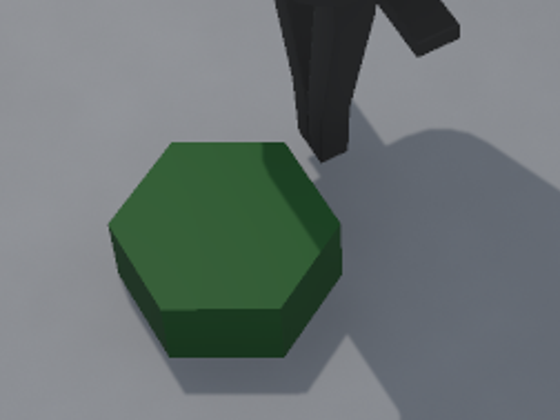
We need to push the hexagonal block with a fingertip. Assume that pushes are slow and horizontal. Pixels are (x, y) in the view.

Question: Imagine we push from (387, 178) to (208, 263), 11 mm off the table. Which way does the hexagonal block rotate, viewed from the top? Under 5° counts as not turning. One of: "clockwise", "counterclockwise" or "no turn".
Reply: no turn
